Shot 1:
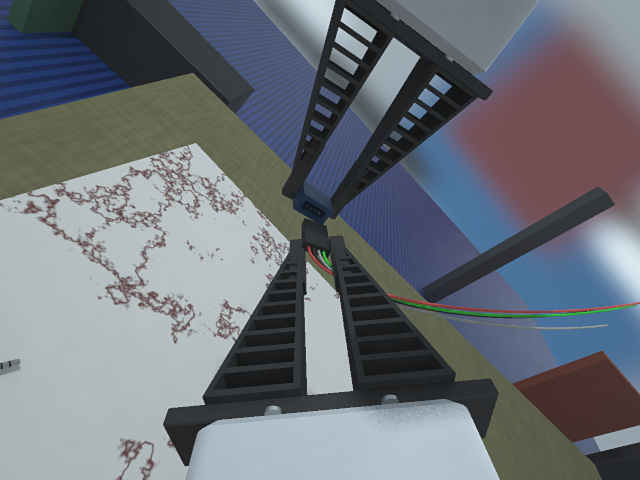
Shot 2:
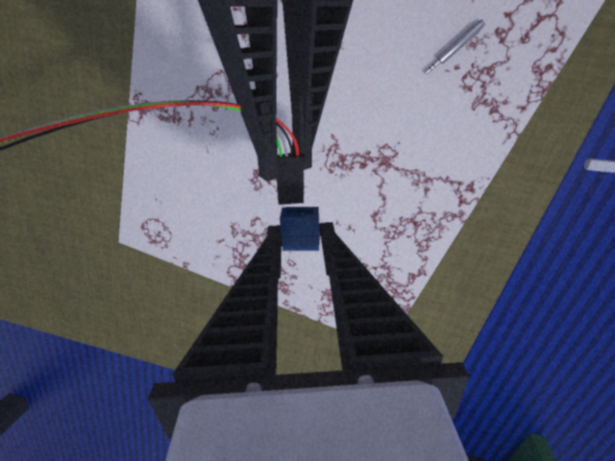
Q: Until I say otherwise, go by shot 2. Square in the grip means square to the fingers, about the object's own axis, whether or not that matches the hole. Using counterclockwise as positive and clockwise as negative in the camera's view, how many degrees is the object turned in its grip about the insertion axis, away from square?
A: -28°
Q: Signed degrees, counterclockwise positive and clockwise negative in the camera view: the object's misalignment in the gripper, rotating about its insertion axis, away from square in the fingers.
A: -28°
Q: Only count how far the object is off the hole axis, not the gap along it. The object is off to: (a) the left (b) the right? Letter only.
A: a
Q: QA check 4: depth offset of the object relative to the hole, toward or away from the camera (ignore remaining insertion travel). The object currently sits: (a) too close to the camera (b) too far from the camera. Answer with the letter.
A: b
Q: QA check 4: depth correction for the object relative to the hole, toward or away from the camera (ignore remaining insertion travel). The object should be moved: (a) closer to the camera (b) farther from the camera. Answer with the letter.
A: a
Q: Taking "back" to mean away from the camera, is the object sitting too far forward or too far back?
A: too far back
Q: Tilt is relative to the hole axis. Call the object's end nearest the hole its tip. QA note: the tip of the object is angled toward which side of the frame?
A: Left
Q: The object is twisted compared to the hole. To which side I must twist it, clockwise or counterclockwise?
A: Clockwise
